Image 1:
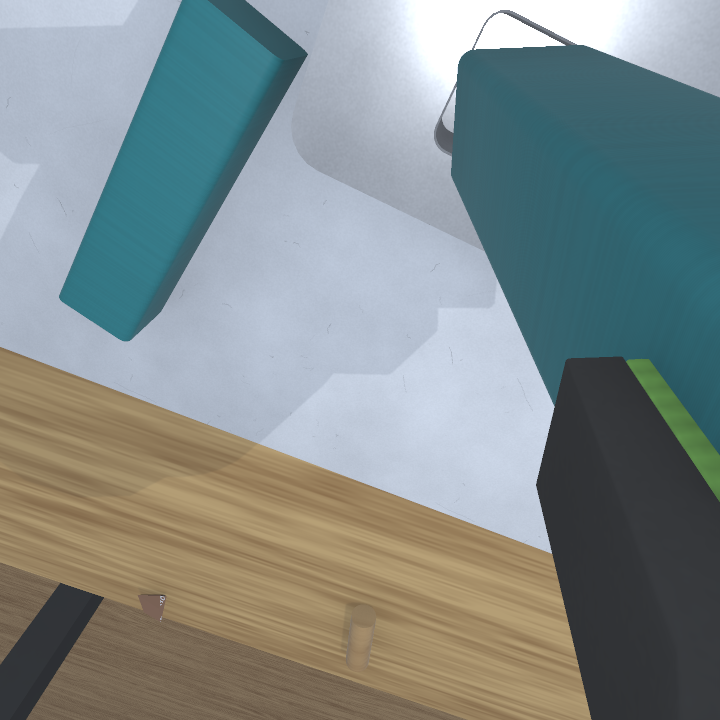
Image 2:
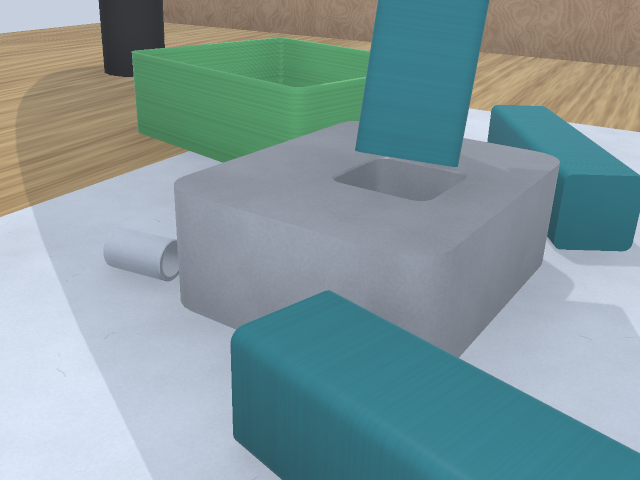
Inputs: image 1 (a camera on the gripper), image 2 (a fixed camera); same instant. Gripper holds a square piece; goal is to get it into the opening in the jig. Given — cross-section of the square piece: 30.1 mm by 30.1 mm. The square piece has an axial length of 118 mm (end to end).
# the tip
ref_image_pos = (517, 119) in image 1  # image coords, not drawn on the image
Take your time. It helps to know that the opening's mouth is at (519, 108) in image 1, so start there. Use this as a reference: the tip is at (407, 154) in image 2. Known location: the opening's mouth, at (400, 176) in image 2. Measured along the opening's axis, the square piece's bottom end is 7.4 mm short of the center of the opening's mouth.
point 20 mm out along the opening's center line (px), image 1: (525, 121)
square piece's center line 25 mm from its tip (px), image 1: (548, 150)
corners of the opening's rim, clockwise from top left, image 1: (494, 5), (620, 70), (540, 198), (429, 143)
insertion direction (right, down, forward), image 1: [0.18, -0.53, 0.83]
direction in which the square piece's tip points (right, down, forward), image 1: [-0.01, -0.60, 0.80]
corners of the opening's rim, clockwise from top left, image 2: (328, 179), (380, 155), (470, 174), (424, 202)
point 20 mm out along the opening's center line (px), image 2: (405, 113)
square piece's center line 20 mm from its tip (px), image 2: (418, 88)
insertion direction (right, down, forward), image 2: [-0.03, 0.92, 0.39]
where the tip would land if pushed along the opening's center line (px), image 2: (405, 177)
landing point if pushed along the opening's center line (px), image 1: (515, 115)
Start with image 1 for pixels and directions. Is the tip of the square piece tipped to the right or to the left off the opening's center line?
left
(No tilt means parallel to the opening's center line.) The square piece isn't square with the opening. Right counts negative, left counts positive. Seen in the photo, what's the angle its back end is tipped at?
-11°
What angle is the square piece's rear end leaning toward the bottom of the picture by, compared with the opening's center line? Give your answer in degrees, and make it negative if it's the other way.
4
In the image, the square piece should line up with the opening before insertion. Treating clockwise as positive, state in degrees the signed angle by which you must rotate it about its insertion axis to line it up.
+25°
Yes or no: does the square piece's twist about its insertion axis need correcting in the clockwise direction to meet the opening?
Yes
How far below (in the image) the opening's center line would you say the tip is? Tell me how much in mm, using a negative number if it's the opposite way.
1.4
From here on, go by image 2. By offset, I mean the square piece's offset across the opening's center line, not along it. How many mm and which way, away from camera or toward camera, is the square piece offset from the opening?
0.7 mm toward the camera.
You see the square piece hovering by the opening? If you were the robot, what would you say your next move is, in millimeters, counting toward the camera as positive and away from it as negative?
-0.7 mm
